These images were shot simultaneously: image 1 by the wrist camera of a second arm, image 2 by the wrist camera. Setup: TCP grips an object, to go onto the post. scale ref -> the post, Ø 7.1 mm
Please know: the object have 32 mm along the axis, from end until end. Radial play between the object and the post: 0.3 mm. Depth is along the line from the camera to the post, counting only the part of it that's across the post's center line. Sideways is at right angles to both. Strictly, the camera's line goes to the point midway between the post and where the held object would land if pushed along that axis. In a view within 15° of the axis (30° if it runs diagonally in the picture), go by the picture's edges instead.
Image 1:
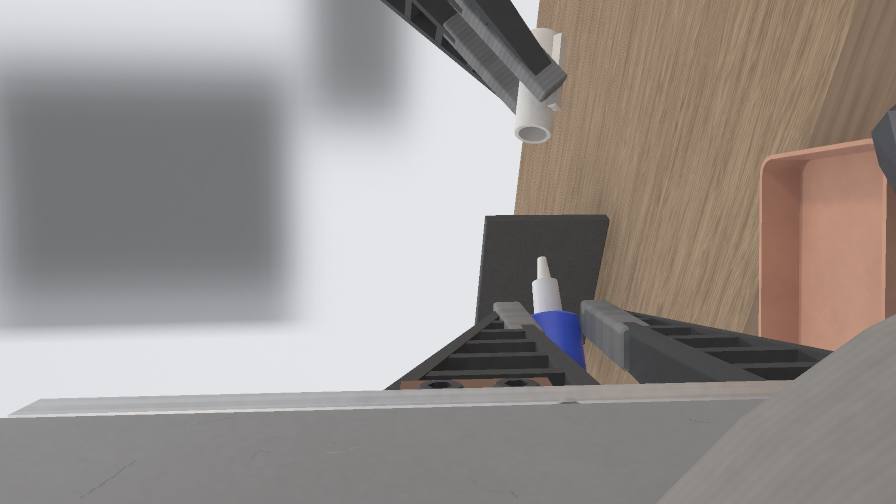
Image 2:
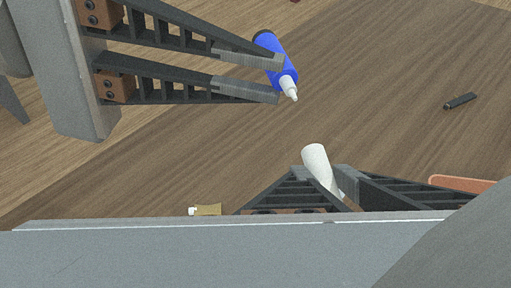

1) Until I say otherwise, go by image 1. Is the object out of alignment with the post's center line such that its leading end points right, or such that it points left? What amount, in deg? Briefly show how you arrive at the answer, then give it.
Leading end at (532, 134)
30 mm back along its center line: (541, 43)
If it were straight, that would be at (521, 46)
The difference has a component of 20.1 px right
At about 3.52 px/mm, that's 20.1 / 3.52 = 5.7 mm
Its rear end leans asin(5.7 / 30) = 11° that way, so its leading end points left
Answer: 11° left

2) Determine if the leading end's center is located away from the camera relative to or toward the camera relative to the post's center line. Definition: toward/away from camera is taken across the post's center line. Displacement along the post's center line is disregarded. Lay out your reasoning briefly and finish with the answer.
Image 1: leading end at (532, 134), post at (541, 258)
Image 2: leading end at (312, 150), post at (295, 99)
Let g be the gap along the axis, d the offset away from image 1's camera, and s the offset to the right in image 1
s ≈ 1.5 mm
In image 1 it looks 33.6 mm out along the axis: 0.92 g - 0.39 d = 33.6
In image 2 it looks -4.1 mm across the axis (right is positive): 0.77 d - 0.64 s = -4.1
Solving: g = 34.8 mm, d = -4.1 mm
Answer: Toward

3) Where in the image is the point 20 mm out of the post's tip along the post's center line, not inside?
(533, 189)

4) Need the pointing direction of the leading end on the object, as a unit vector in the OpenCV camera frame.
[-0.13, 0.92, -0.36]

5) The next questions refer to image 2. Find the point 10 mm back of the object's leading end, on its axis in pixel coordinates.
(318, 169)

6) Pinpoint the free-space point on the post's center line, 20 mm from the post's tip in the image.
(309, 125)

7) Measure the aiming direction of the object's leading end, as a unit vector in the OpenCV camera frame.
[-0.19, -0.80, 0.56]

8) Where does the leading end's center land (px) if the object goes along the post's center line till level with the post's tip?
(287, 101)

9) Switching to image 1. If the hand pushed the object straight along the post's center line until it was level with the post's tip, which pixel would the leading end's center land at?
(546, 251)

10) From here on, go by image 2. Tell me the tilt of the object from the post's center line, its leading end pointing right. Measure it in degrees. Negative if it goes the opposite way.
8

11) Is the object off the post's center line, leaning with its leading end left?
No
